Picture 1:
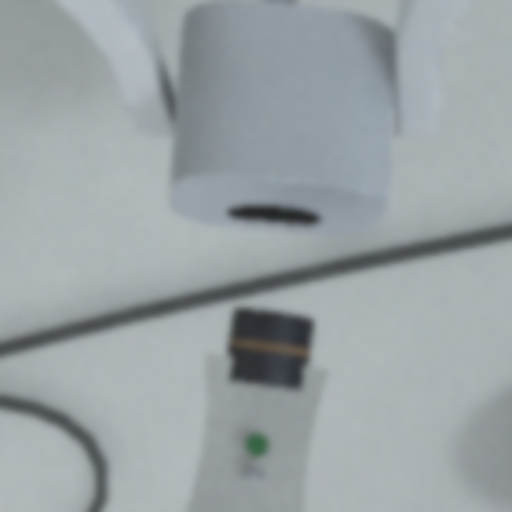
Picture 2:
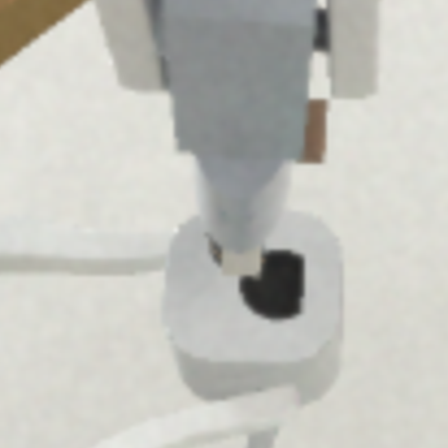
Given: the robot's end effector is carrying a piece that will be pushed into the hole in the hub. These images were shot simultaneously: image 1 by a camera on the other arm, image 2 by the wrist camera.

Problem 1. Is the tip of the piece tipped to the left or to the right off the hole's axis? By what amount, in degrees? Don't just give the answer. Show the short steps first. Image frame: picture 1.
Tip at [274, 313]
20 mm back along its center line: [251, 474]
If it were straight, that would be at [264, 476]
The difference has a component of 12.6 px to the left
At about 8.27 px/mm, that's 12.6 / 8.27 = 1.5 mm
Its back end leans asin(1.5 / 20) = 4° that way, so its tip points to the right
=> Right, 4 degrees
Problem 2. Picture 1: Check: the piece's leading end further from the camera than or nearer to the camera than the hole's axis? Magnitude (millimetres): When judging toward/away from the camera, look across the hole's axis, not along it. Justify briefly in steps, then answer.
Picture 1: tip at [274, 313], hole at [274, 216]
Picture 2: tip at [243, 243], hole at [278, 284]
Let g be the gap along the axis, d the offset away from picture 1's camera, and s the offset to the right in picture 1
s ≈ 0.8 mm
In picture 1 it looks 11.9 mm out along the axis: 0.97 g + 0.22 d = 11.9
In picture 2 it looks -4.3 mm across the axis (right is positive): 0.99 d + 0.12 s = -4.3
Solving: g = 13.3 mm, d = -4.4 mm
=> Nearer, 4.4 mm
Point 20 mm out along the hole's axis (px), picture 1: [264, 370]
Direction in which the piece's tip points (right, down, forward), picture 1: [0.13, -0.99, 0.06]
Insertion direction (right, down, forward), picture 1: [0.05, -0.99, 0.13]
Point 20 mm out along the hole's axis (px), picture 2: [271, 227]
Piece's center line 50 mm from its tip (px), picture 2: [243, 79]
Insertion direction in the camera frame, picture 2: [0.00, 0.39, 0.92]
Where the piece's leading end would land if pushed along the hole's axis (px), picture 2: [250, 280]
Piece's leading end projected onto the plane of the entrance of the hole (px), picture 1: [281, 208]
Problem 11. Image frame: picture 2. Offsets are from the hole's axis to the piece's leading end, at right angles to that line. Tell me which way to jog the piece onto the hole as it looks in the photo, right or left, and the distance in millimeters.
Right, 4.3 millimeters
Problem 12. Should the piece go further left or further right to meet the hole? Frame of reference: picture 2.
right
